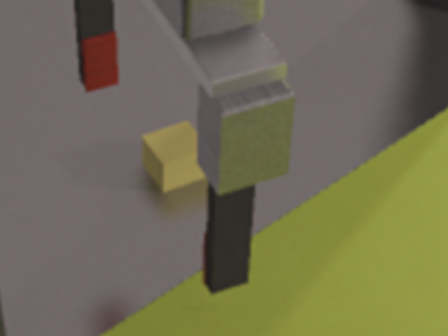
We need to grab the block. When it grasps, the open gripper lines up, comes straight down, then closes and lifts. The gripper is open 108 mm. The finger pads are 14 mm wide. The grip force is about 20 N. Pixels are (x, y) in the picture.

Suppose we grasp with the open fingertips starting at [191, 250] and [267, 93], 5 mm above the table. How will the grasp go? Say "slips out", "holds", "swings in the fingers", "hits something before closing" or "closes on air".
closes on air
